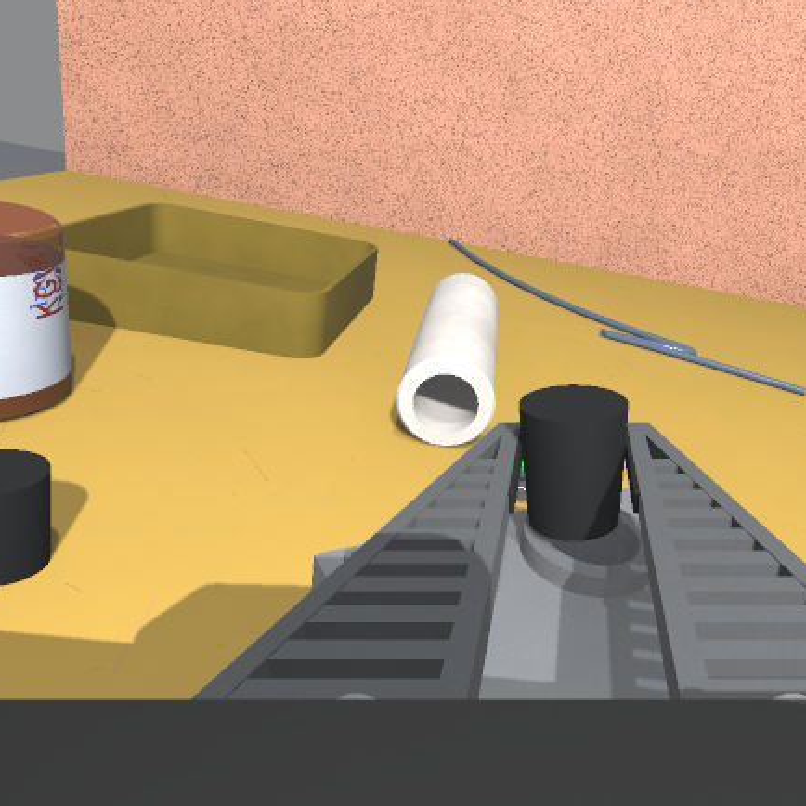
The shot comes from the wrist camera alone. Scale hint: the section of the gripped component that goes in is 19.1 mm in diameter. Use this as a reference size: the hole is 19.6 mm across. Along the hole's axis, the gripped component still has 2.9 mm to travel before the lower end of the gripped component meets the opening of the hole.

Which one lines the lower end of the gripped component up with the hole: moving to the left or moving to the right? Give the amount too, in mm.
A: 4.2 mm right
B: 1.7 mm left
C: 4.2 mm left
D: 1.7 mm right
A

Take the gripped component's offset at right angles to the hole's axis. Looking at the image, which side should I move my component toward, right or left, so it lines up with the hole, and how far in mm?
Right, 4.2 mm

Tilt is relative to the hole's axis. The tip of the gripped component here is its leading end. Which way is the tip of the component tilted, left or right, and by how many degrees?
Right, 12 degrees
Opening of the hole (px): (591, 534)
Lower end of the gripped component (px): (573, 517)
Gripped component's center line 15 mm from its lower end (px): (573, 447)
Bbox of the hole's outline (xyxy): [543, 507, 639, 565]
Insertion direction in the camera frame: [-0.20, 0.91, 0.36]
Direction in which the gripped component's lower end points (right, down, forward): [0.00, 0.94, 0.33]
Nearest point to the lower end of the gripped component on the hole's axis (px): (594, 522)
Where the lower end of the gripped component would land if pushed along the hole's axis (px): (570, 530)
